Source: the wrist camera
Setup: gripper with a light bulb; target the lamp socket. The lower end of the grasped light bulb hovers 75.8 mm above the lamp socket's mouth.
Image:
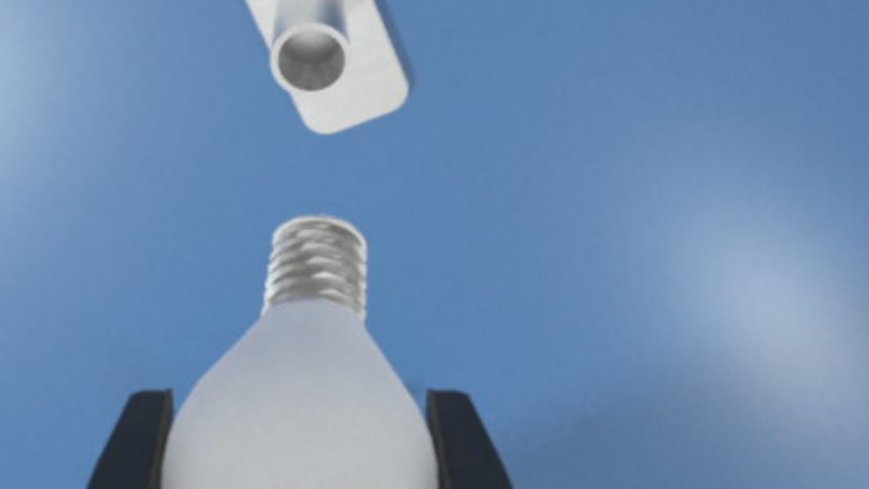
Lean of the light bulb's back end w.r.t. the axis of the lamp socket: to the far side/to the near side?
far side

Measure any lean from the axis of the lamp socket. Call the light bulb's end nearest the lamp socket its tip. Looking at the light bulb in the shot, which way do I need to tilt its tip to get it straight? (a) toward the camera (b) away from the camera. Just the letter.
b
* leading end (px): (319, 241)
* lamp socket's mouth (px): (311, 60)
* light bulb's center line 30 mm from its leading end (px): (305, 413)
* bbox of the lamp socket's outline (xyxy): [277, 29, 345, 91]
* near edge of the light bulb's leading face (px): (317, 214)
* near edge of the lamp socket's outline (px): (310, 29)
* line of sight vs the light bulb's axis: 54.6°
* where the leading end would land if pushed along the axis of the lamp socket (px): (313, 60)
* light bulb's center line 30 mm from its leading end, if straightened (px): (324, 374)
